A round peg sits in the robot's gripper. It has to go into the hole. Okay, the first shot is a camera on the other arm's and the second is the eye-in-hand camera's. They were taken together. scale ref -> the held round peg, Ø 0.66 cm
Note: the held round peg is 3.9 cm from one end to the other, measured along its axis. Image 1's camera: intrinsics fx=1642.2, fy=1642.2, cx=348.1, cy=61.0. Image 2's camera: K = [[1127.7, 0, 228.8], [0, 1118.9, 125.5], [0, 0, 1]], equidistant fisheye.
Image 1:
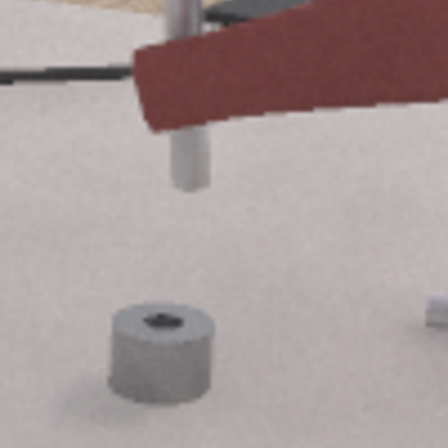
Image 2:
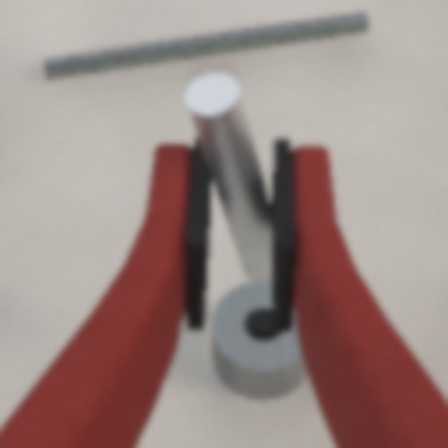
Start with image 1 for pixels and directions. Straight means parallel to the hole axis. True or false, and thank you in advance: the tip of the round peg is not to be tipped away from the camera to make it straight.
True
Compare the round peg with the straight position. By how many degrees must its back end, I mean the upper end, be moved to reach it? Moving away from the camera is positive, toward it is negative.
+9°
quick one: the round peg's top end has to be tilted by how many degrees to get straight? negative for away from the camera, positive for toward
-9°
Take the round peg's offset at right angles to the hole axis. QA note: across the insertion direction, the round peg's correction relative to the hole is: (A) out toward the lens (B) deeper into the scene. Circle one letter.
B
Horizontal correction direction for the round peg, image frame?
left
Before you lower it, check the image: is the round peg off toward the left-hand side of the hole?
No
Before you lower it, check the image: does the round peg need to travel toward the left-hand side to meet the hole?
Yes
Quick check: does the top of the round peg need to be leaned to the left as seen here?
No.
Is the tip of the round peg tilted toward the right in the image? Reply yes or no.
yes
